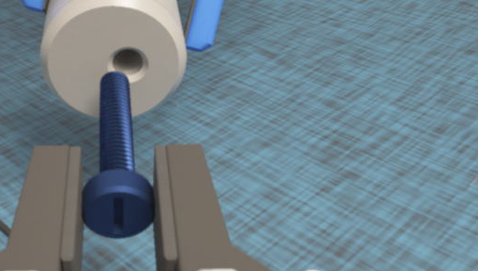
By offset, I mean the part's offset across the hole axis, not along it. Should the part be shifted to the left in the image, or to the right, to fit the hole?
It should be shifted to the right.
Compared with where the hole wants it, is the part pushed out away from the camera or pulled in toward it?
Pushed out
